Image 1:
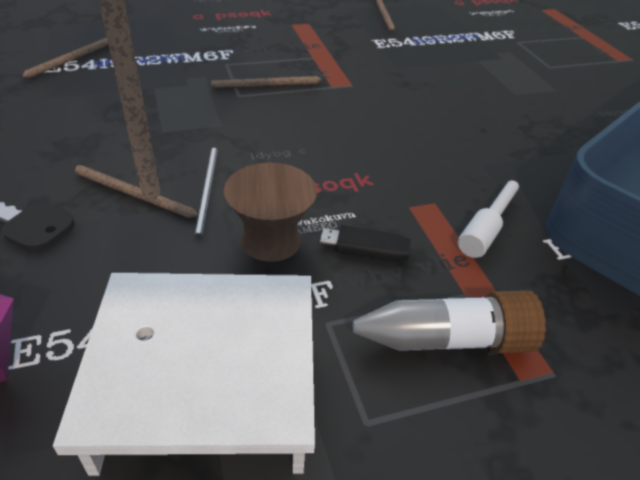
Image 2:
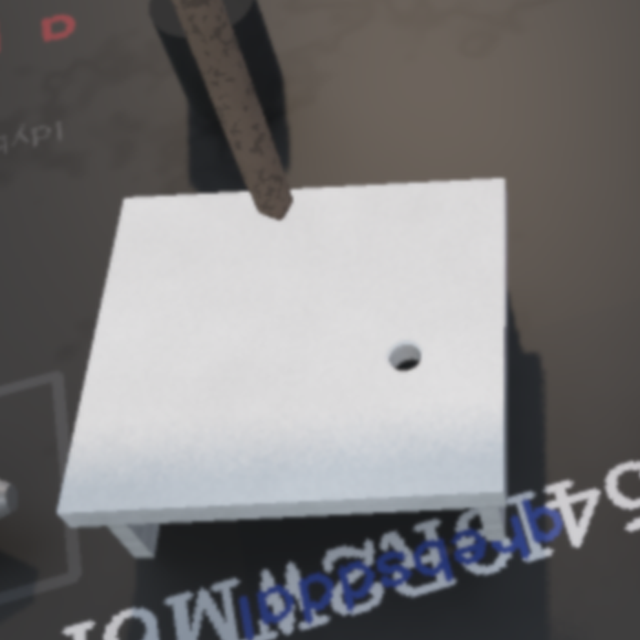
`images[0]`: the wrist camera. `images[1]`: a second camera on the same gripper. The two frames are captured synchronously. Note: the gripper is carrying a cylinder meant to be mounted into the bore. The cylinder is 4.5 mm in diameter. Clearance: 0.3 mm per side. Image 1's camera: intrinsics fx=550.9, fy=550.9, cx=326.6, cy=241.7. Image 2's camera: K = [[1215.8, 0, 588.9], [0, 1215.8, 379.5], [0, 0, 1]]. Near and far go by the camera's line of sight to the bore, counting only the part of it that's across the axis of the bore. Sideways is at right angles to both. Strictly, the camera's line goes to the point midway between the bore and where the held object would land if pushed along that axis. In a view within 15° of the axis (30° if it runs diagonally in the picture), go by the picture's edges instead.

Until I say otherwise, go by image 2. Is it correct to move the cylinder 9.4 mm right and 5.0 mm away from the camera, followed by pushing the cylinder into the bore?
No. Swing the cylinder's back end 2° toward the camera, pivoting on its lower end. Then make that move, and slide it straight in.
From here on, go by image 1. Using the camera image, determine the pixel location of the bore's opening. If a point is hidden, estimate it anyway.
[144, 332]
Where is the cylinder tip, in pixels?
[152, 200]
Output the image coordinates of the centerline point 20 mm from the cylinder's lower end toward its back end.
[138, 132]
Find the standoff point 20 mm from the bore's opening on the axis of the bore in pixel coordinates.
[132, 286]
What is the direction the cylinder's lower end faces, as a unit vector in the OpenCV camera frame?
[-0.07, 0.70, 0.71]
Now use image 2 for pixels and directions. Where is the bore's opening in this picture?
[404, 356]
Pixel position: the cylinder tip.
[280, 217]
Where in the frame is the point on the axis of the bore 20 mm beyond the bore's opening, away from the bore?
[380, 278]
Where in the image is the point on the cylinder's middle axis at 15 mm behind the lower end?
[244, 125]
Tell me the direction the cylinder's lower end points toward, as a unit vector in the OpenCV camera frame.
[0.04, 0.56, 0.83]
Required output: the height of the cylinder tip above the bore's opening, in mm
43.2
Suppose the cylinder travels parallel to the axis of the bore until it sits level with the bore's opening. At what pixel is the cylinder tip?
[354, 402]
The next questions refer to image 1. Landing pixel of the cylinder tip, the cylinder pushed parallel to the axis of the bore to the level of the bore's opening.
[174, 312]
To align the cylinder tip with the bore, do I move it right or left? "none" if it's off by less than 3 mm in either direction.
Left
